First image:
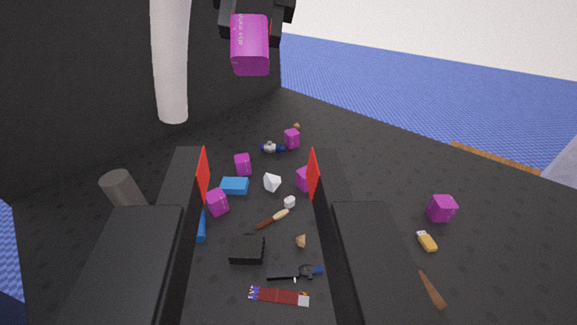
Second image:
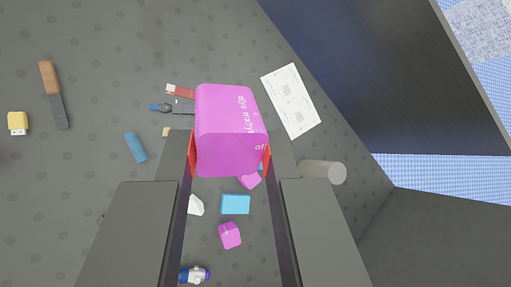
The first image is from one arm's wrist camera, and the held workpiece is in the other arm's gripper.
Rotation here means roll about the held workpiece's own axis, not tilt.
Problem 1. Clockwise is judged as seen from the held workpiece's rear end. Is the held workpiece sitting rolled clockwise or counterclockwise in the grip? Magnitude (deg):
clockwise, 6°
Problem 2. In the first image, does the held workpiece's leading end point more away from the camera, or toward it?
toward
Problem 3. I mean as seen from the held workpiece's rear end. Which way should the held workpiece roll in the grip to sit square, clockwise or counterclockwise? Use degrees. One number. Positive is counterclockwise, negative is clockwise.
6
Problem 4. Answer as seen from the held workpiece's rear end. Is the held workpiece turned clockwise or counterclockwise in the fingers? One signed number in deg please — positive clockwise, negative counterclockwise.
6
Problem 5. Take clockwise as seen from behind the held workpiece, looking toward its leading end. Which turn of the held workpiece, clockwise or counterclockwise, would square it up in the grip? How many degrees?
counterclockwise, 6°
